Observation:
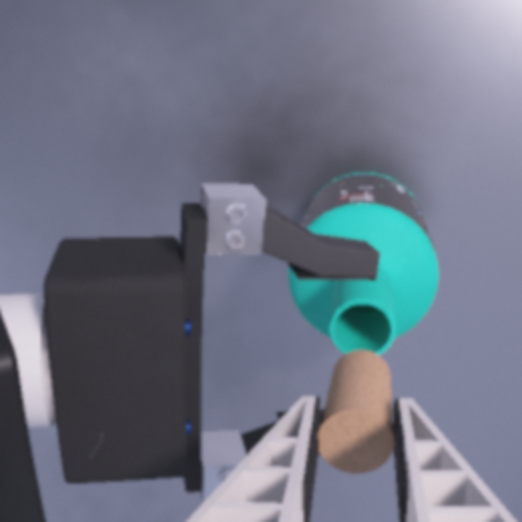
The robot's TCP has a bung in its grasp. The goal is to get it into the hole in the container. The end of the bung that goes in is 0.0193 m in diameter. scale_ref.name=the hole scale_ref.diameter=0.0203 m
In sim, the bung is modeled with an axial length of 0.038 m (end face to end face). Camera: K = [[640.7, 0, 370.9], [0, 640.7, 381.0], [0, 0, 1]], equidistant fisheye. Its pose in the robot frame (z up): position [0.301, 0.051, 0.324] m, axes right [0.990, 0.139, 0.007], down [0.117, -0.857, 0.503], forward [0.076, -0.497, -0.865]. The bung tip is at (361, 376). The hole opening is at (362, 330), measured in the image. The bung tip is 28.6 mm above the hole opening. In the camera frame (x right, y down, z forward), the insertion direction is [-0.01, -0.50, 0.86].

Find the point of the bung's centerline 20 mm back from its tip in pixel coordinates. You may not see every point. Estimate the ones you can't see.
(358, 408)

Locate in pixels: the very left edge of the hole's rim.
(334, 329)

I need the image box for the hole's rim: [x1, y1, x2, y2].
[334, 303, 391, 355]

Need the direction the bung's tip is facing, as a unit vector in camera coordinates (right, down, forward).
[0.03, -0.48, 0.88]

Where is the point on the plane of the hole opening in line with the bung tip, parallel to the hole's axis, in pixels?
(361, 336)

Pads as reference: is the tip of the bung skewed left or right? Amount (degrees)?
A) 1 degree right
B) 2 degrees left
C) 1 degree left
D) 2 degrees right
D

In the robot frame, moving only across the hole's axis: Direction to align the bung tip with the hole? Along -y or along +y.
+y

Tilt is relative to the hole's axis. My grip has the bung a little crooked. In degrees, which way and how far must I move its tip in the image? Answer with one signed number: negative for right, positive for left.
2°

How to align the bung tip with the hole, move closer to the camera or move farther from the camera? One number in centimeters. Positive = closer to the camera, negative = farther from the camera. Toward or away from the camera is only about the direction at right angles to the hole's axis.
0.2

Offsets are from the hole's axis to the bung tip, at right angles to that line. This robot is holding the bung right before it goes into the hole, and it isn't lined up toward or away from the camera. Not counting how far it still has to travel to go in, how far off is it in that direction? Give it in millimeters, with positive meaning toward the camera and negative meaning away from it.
-2 mm

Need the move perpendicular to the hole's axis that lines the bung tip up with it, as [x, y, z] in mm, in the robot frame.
[-0.1, 2.5, 0.0]

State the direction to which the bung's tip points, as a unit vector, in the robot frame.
[0.04, -0.03, -1.00]

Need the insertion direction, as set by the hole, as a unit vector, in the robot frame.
[0.00, 0.00, -1.00]
